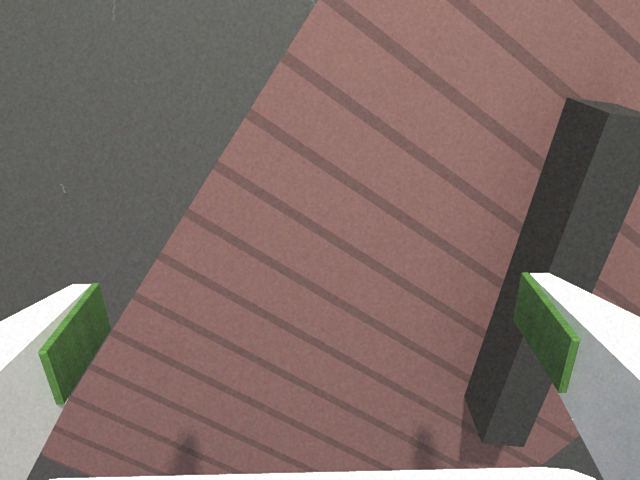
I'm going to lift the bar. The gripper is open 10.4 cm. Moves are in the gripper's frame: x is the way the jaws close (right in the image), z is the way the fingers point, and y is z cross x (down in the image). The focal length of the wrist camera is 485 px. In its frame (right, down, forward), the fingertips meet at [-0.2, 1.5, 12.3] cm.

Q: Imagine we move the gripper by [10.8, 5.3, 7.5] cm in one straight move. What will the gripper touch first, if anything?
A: Nothing

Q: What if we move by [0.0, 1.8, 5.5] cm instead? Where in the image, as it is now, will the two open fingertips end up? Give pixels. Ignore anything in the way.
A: [173, 262] and [454, 256]

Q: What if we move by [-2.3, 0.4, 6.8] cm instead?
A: [118, 216] and [389, 210]

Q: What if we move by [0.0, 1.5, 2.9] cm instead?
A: [150, 293] and [476, 286]
